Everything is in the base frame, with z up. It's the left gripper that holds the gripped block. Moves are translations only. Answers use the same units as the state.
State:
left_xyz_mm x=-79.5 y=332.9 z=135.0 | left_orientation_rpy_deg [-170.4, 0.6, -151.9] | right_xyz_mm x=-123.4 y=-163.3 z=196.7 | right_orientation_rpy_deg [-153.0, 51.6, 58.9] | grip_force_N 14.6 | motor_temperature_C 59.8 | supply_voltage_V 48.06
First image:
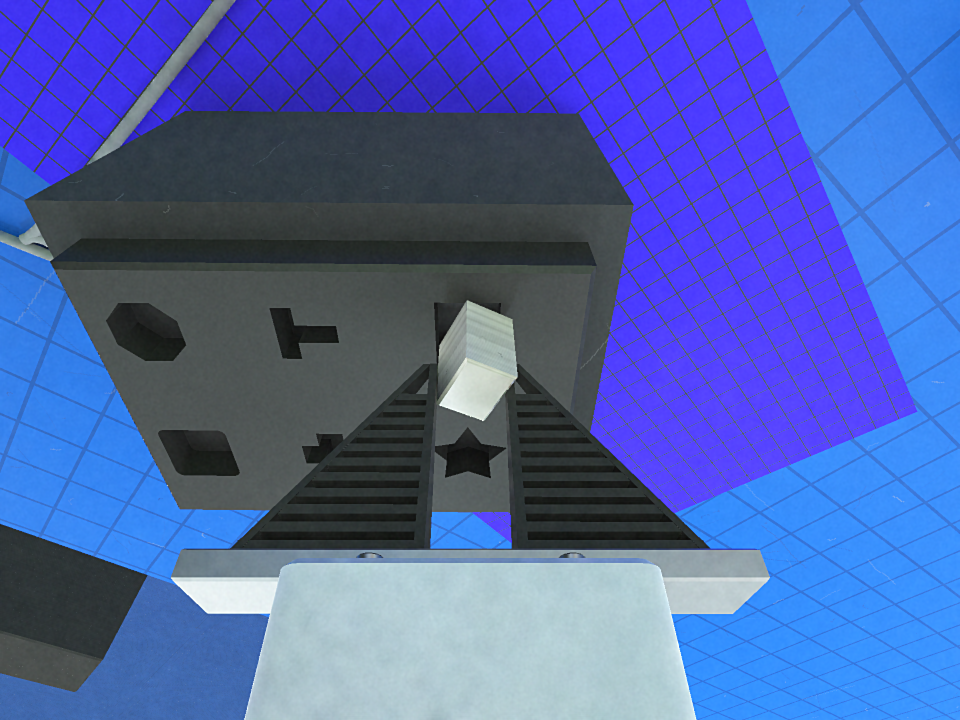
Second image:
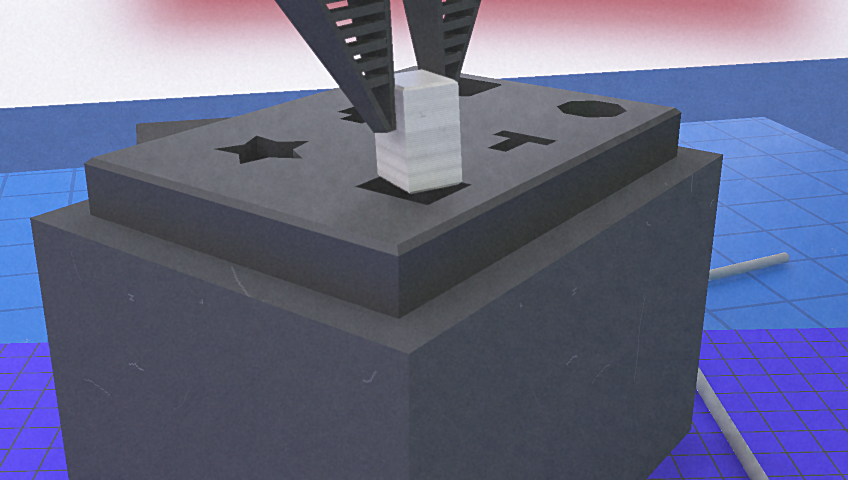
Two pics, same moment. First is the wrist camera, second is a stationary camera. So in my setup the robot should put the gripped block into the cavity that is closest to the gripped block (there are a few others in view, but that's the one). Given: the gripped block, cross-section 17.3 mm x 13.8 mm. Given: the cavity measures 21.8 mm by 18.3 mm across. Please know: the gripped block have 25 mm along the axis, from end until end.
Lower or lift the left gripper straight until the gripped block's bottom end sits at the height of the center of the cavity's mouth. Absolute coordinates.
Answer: x=-79.5 y=332.9 z=132.5
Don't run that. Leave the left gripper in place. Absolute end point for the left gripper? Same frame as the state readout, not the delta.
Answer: x=-79.5 y=332.9 z=135.0
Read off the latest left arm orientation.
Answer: [-170.4, 0.6, -151.9]
